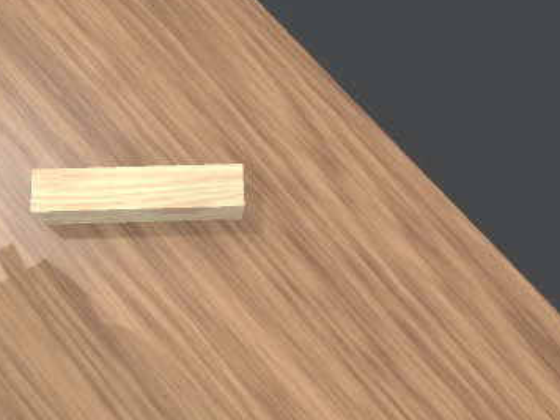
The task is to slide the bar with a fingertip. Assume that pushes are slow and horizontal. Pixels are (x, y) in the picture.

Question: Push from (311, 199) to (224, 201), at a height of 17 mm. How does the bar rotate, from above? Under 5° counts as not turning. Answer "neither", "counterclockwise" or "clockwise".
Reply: neither
